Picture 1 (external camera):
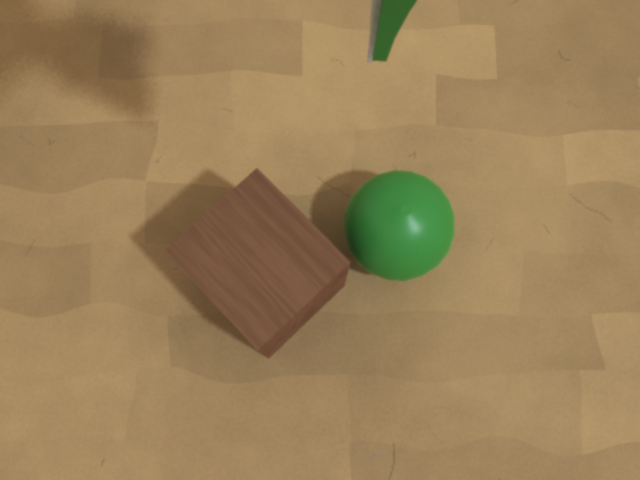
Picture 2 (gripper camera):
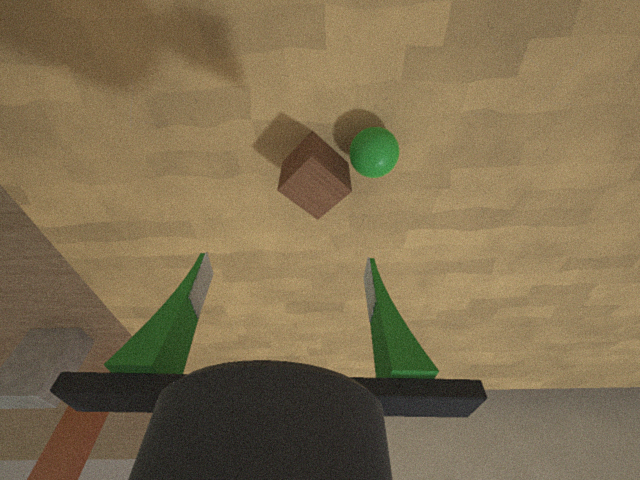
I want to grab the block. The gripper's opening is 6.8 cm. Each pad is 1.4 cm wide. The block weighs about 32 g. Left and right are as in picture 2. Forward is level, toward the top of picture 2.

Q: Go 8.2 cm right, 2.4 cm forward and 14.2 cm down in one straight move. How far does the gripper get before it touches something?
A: About 15.1 cm
